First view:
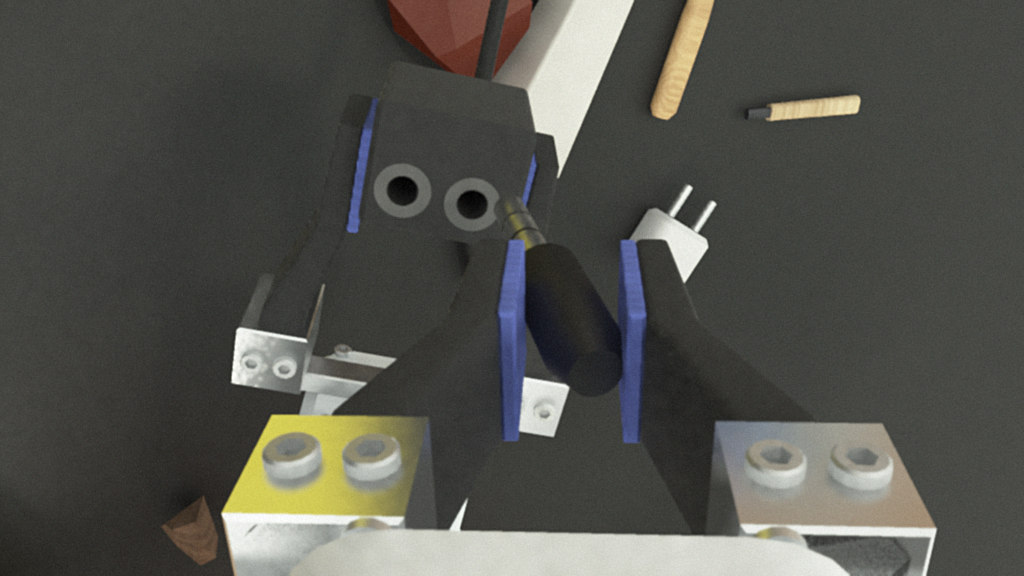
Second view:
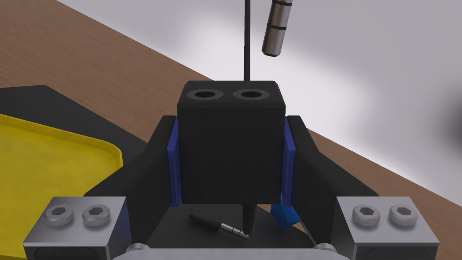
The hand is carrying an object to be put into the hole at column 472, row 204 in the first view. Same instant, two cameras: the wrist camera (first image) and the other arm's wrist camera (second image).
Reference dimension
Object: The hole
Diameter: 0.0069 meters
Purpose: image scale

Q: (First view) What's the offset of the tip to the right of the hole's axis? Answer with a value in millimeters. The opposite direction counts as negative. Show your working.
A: Tip at (507,206), hole at (472,204)
Gap along the axis ≈ 11.9 mm
Pushed straight in, it lands at (506,186)
Its miss has a component of 34.6 px right
Scale that way ≈ 4.64 px/mm
Offset = 34.6 / 4.64 = 7.5 mm
Answer: 7.5
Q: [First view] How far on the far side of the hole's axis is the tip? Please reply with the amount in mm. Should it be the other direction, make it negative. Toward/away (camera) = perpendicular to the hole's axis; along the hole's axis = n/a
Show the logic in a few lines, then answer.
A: The first view: tip at (507,206), hole at (472,204)
The second view: tip at (270,55), hole at (251,94)
Let g be the gap along the axis, d the offset away from the first view's camera, and s the offset to the right in the first view
s ≈ 7.5 mm
In the first view it looks 0.4 mm out along the axis: 0.36 g + 0.93 d - 0.05 s = 0.4
In the second view it looks 13.1 mm out along the axis: 0.96 g - 0.28 d + 0.09 s = 13.1
Solving: g = 11.8 mm, d = -3.8 mm
Answer: -3.8
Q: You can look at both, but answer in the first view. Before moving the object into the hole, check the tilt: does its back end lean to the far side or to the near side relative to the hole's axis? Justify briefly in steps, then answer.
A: Tip at (507,206)
50 mm back along its center line: (575,335)
If it were straight, that would be at (518,325)
The difference has a component of 14.8 px to the far side
At about 5.59 px/mm, that's 14.8 / 5.59 = 2.6 mm
Its back end leans asin(2.6 / 50) = 3° that way, so its tip points to the near side
Answer: Far side
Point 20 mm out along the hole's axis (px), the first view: (472,241)
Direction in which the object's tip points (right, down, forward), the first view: [-0.22, -0.48, 0.85]
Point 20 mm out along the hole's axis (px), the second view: (252,32)
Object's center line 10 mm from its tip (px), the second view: (276,24)
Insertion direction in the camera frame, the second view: [0.00, 0.93, 0.38]
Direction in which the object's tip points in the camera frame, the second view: [-0.19, 0.91, 0.38]
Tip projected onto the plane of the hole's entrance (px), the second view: (268,89)
